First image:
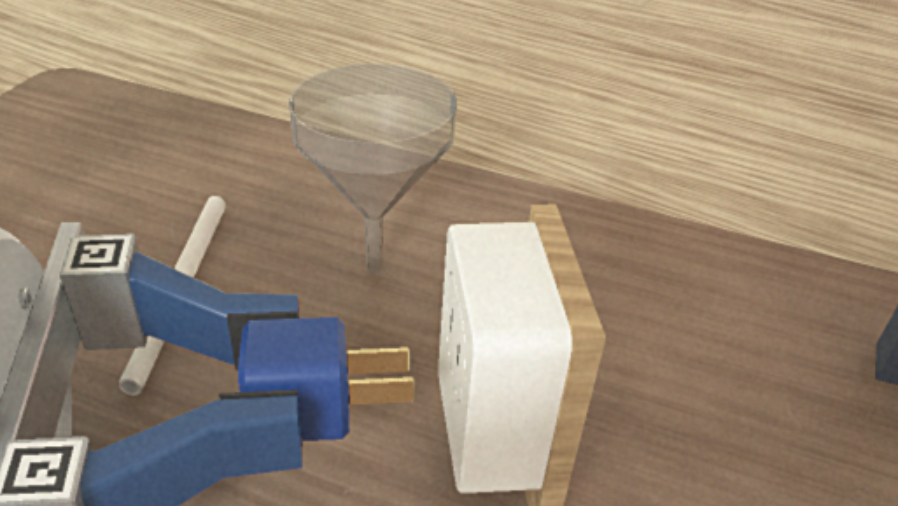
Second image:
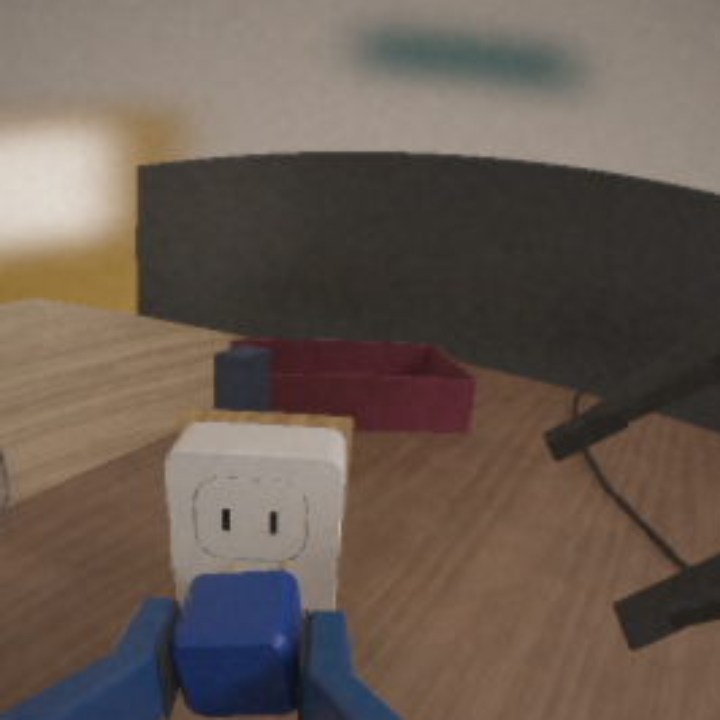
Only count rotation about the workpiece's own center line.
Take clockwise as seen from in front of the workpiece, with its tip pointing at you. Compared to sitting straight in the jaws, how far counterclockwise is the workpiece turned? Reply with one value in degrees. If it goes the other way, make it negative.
-8.4
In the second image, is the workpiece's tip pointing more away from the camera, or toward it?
away
